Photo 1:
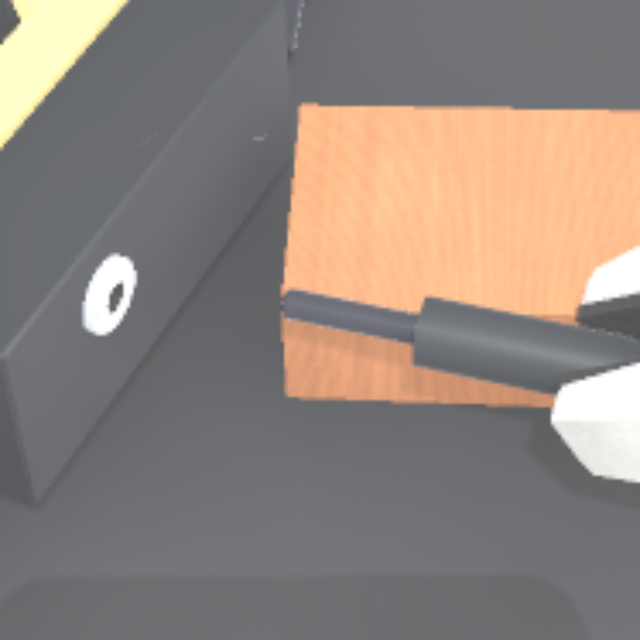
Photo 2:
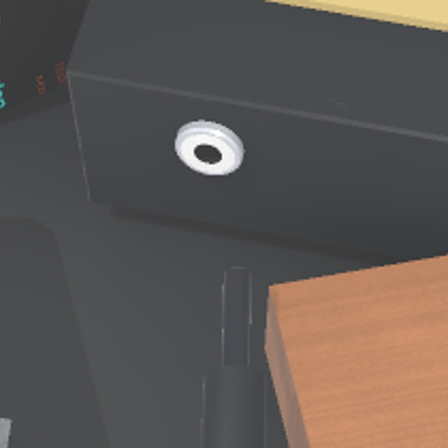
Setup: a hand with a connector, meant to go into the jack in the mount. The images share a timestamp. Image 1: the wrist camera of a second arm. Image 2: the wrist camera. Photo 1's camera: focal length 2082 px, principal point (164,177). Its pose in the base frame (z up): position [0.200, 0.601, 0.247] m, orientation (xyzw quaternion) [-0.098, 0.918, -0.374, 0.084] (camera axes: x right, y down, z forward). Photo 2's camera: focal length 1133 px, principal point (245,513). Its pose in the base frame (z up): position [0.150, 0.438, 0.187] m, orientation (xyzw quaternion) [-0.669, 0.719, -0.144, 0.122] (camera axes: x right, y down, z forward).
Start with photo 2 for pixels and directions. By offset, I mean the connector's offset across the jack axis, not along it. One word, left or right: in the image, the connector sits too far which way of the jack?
right
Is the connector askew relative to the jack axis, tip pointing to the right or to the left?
Left
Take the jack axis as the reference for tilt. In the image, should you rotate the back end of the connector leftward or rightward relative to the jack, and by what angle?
Leftward, 11°
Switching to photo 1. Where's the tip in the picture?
(284,302)
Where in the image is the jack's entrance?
(115,297)
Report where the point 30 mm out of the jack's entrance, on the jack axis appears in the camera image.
(322,376)
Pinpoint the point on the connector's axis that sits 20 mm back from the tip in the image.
(436,333)
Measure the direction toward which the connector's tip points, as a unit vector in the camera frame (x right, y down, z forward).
[-0.94, -0.18, 0.28]
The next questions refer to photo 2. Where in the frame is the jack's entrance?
(207,153)
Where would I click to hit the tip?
(237,271)
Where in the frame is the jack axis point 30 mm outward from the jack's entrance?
(163,318)
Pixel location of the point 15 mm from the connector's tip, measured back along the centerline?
(235,361)
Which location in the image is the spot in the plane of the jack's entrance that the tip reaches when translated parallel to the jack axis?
(263,163)
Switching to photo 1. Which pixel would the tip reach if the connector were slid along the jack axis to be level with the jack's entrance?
(149,252)
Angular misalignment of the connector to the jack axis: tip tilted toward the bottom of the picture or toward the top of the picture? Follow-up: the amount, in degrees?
Down, 9°
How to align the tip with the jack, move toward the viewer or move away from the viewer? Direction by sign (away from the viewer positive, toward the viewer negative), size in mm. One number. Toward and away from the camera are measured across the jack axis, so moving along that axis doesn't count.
-5.2
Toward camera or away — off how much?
5.2 mm away from the camera.
